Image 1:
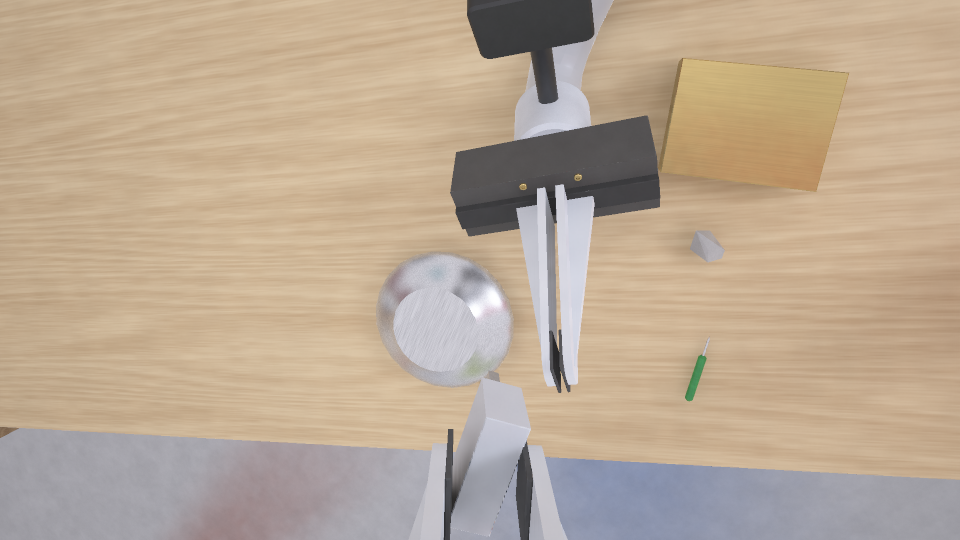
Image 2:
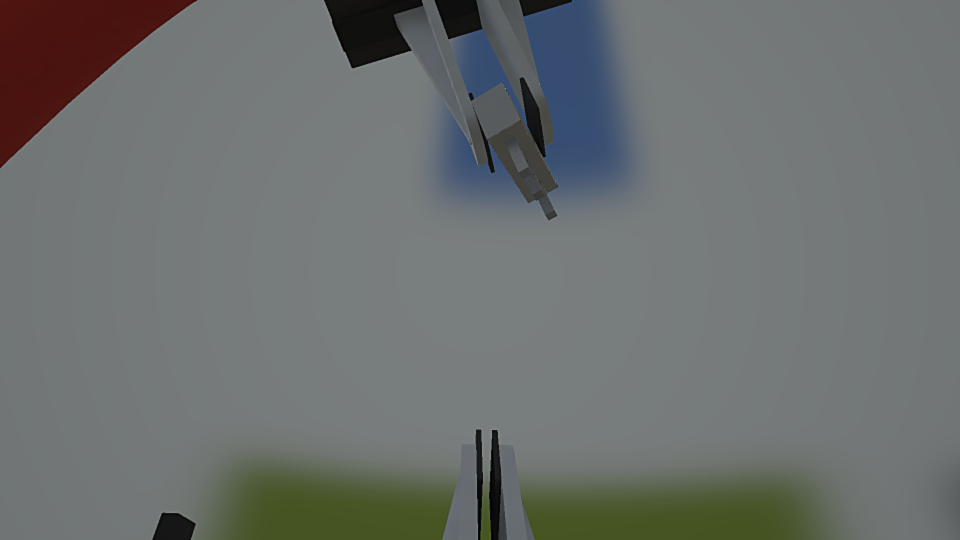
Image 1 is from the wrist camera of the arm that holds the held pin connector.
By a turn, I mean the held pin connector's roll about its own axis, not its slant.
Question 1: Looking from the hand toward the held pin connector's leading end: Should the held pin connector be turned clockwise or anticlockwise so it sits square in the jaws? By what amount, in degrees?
anticlockwise, 16 deg

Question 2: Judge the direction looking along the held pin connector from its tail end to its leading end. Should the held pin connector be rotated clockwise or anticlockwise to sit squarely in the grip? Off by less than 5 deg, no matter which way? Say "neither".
anticlockwise

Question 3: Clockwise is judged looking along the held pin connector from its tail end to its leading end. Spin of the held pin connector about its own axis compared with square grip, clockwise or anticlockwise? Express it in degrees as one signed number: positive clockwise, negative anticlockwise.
16
